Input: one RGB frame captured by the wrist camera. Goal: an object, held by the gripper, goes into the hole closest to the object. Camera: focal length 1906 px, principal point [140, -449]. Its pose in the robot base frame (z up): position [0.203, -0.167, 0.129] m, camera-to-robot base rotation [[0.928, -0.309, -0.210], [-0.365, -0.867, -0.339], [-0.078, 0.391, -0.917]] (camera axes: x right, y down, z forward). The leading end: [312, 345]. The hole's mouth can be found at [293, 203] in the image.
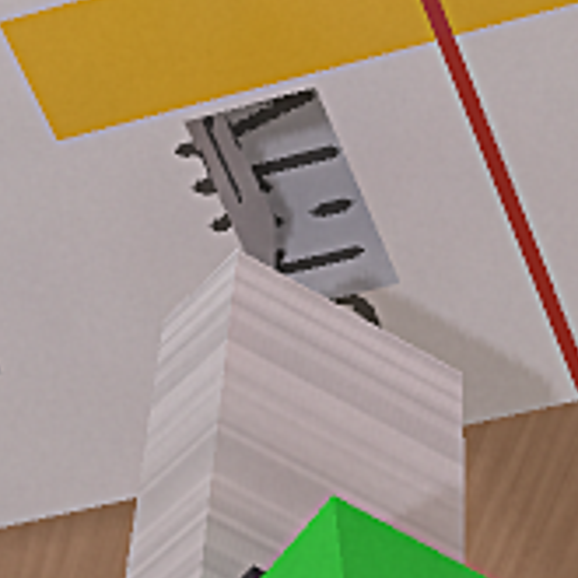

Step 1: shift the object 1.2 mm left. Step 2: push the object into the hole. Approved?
No. Swing the object's tail end 4 degrees right and 6 degrees to the near side, pivoting on its leading end. Twist it 36 degrees clockwise, as seen from its tail end. Then make that move, and push it straight in.

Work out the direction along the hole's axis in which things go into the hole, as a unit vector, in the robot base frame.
[0.00, 0.00, -1.00]

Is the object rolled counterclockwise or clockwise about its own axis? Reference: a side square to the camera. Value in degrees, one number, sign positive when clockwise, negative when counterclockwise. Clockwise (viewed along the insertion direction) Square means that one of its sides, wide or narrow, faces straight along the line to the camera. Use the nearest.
32

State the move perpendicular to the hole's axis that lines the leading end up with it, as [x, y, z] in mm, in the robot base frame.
[-1.3, -0.1, 0.0]

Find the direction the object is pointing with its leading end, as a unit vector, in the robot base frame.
[0.09, 0.08, -0.99]

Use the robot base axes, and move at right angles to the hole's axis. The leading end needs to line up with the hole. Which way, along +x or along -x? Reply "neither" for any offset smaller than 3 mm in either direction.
neither
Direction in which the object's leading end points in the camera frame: [0.13, -0.49, 0.86]

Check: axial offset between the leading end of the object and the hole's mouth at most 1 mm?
No
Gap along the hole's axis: 13.4 mm
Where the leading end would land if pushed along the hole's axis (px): [311, 198]
